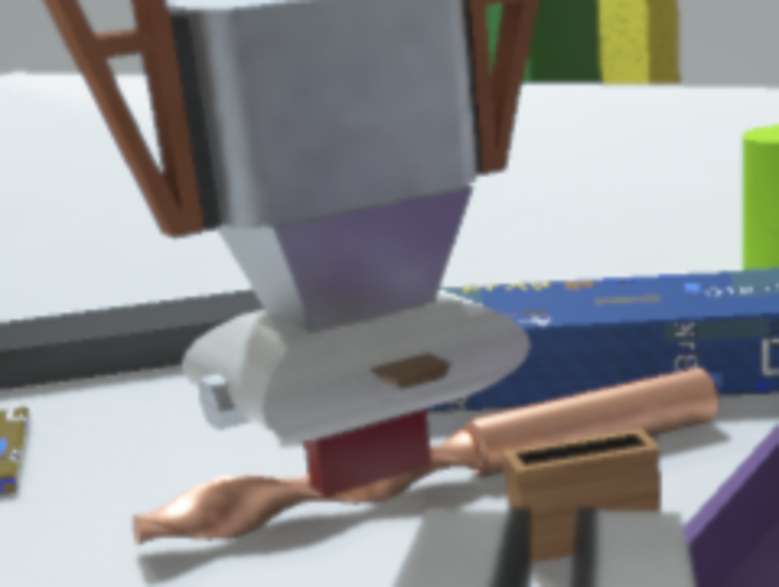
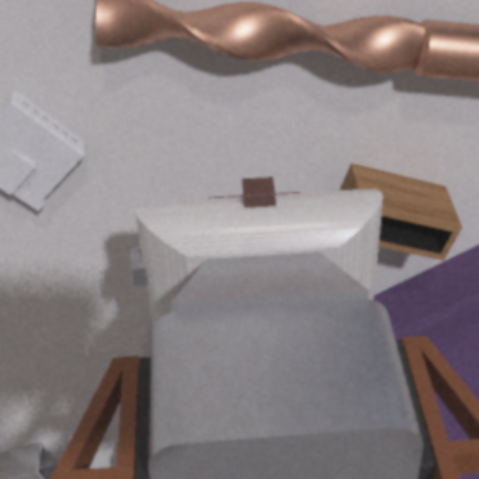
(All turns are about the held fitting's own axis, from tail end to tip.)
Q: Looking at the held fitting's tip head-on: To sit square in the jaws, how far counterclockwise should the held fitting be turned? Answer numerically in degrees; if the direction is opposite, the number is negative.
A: 0
